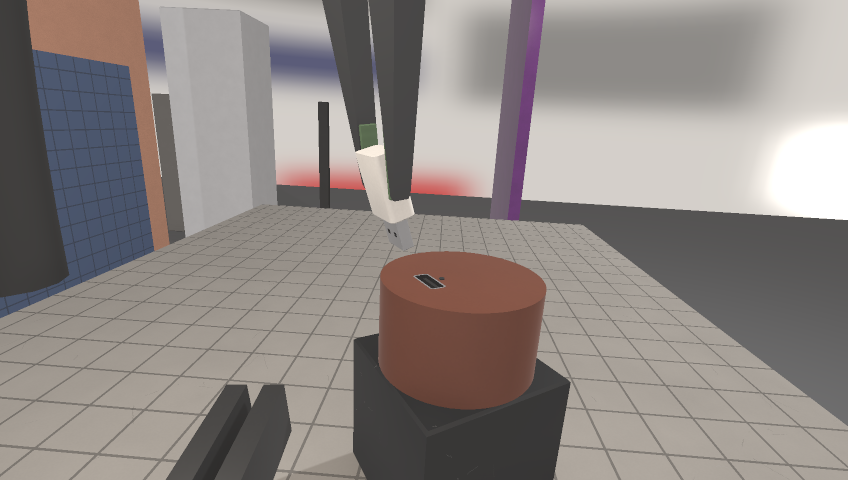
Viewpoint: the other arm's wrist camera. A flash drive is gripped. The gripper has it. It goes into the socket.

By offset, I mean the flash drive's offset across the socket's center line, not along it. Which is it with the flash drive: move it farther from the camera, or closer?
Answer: Move it closer to the camera, 8.9 mm.

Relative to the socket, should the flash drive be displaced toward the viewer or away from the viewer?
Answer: Toward the viewer

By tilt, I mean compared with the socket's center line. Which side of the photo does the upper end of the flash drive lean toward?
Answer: The left.

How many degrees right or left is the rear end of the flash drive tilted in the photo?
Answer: 16° left.

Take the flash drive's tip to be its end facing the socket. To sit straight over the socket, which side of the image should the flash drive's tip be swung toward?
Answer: Left

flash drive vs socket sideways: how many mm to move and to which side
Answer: 10.6 mm, right

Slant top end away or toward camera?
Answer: away
